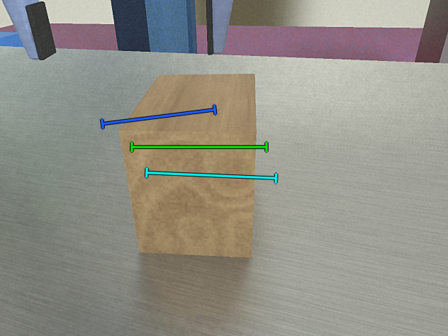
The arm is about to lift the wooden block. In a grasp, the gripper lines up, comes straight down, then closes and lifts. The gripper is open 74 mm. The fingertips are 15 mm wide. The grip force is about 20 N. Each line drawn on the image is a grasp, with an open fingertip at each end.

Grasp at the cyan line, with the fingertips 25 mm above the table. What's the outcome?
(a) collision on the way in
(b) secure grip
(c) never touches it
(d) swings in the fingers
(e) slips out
b
